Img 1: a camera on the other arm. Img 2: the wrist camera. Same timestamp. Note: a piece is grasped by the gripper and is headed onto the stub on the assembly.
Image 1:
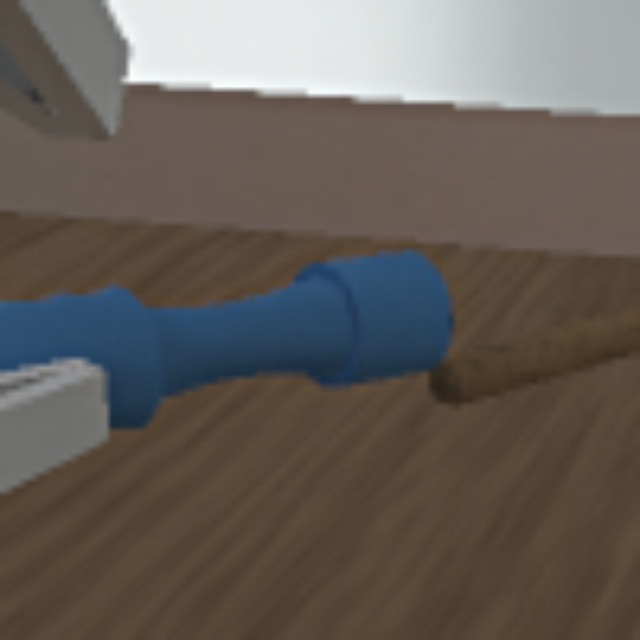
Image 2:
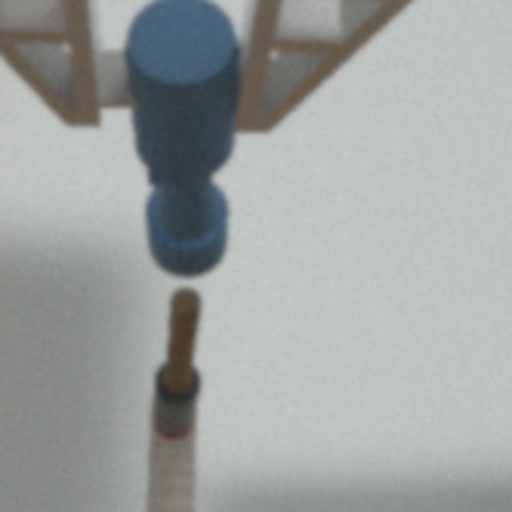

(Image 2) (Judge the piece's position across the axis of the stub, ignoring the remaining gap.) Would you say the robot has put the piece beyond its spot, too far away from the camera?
Yes
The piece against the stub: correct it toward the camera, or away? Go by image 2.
toward the camera
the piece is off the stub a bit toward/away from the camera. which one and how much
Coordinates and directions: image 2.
away, 8.8 mm
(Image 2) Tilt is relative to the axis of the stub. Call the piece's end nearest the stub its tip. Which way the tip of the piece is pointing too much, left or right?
It points too much to the right.
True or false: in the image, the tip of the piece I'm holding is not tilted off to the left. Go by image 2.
True
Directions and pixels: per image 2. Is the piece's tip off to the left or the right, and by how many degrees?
The right, 3°
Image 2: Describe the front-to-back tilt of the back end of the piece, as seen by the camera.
Leaning away from the camera
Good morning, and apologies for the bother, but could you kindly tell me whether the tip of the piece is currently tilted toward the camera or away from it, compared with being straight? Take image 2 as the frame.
Toward
